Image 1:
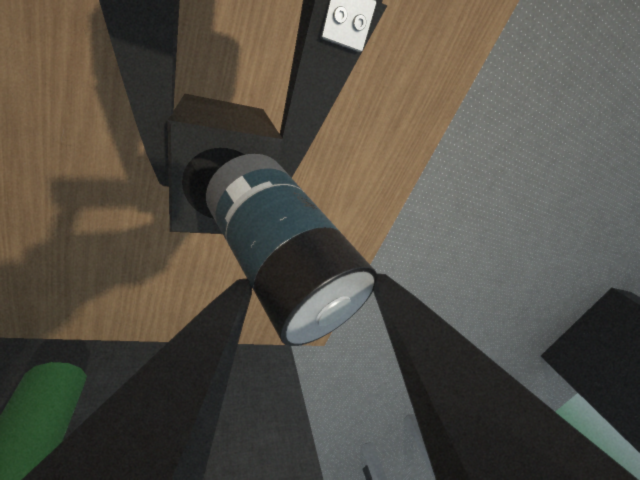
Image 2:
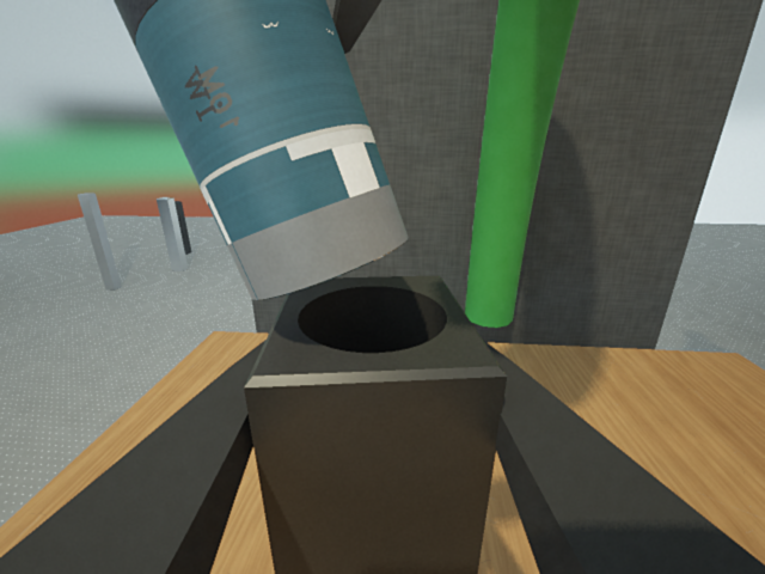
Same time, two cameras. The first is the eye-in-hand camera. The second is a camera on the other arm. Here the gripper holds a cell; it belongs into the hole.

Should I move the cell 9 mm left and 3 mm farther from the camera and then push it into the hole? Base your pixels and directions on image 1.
No. Tilt the cell's rear end 17 degrees left and 13 degrees closer to the camera, pivoting on its tip. Then make that move, and guide it straight in.
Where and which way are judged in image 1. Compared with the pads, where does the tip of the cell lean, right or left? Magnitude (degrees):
30 degrees left
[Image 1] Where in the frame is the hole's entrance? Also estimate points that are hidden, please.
[224, 186]
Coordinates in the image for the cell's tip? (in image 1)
[247, 191]
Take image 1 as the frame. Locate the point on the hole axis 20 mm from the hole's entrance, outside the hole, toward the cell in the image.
[225, 207]
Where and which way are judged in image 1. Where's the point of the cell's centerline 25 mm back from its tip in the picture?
[275, 230]
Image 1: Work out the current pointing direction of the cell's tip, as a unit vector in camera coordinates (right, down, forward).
[-0.53, -0.64, 0.56]
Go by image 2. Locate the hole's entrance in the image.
[372, 313]
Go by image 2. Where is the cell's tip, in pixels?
[331, 266]
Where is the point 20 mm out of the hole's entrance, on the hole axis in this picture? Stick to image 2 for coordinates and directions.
[371, 226]
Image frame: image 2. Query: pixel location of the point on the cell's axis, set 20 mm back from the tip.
[292, 169]
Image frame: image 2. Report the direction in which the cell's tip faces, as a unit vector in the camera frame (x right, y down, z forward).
[0.34, 0.92, 0.21]
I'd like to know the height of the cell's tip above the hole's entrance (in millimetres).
13
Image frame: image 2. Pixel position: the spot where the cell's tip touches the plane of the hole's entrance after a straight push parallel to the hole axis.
[334, 323]
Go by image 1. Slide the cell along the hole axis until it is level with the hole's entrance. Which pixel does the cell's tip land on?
[245, 178]
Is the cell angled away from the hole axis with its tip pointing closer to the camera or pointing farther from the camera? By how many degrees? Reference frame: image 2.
9 degrees closer
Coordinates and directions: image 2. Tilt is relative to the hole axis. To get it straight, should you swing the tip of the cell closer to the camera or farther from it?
farther
